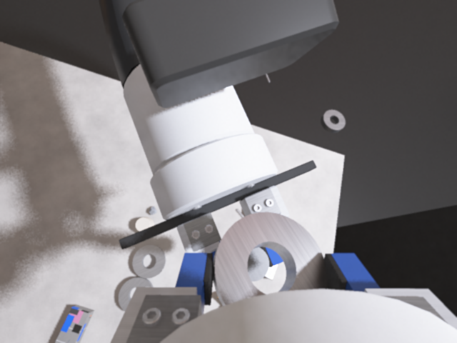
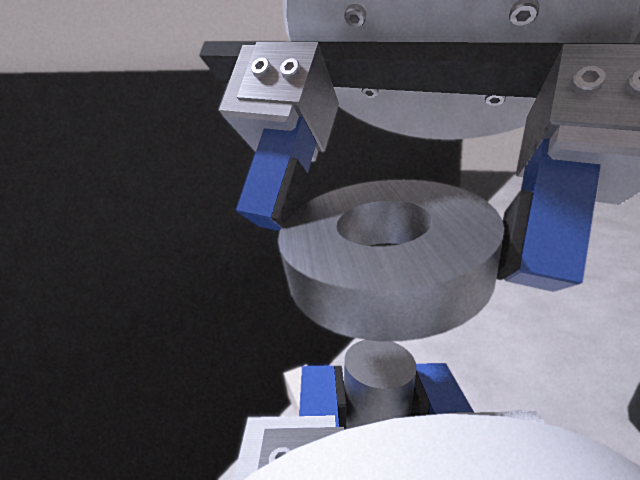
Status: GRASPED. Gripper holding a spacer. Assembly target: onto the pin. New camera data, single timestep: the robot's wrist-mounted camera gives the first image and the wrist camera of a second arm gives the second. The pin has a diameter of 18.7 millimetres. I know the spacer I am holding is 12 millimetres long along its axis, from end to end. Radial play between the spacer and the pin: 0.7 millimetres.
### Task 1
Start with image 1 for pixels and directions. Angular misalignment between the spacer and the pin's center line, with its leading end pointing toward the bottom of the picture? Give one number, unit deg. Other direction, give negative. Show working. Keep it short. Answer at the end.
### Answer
Leading end at (264, 270)
10 mm back along its center line: (270, 267)
If it were straight, that would be at (269, 273)
The difference has a component of 5.3 px toward the top of the picture
At about 2.64 px/mm, that's 5.3 / 2.64 = 2.0 mm
Its back end leans asin(2.0 / 10) = 12° that way, so its leading end points toward the bottom of the picture
Answer: +12

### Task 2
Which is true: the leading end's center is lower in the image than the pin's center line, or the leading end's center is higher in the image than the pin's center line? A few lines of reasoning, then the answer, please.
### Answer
Leading end at (264, 270), pin at (252, 263)
Gap along the axis ≈ 27.7 mm
Pushed straight on, it lands at (253, 264)
Its miss has a component of 1.3 px toward the bottom of the picture
Scale that way ≈ 1.91 px/mm
Offset = 1.3 / 1.91 = 0.7 mm
Answer: lower

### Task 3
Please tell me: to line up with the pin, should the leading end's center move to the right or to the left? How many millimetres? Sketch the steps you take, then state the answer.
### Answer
Leading end at (264, 270), pin at (252, 263)
Gap along the axis ≈ 27.7 mm
Pushed straight on, it lands at (253, 264)
Its miss has a component of 0.4 px to the right
Scale that way ≈ 1.78 px/mm
Offset = 0.4 / 1.78 = 0.2 mm
Answer: left, 0.2 mm

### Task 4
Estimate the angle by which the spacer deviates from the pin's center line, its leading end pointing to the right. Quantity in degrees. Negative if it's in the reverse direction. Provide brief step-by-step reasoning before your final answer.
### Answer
Leading end at (264, 270)
10 mm back along its center line: (270, 267)
If it were straight, that would be at (269, 273)
The difference has a component of 1.5 px to the right
At about 2.43 px/mm, that's 1.5 / 2.43 = 0.6 mm
Its back end leans asin(0.6 / 10) = 3° that way, so its leading end points to the left
Answer: -3

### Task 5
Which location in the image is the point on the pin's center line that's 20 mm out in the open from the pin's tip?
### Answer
(259, 266)

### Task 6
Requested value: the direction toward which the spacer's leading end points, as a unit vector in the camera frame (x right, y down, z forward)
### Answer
[-0.12, 0.46, 0.88]

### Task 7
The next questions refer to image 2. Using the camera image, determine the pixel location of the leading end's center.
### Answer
(385, 266)

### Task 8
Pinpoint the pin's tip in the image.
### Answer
(379, 361)

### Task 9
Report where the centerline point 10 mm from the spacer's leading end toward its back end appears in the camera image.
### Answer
(383, 229)

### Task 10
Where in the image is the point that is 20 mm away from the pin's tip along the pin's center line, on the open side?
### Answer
(384, 295)

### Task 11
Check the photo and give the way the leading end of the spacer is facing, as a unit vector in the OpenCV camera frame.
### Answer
[0.16, 0.84, 0.52]

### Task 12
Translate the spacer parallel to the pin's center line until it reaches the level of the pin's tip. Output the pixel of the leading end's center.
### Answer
(379, 359)
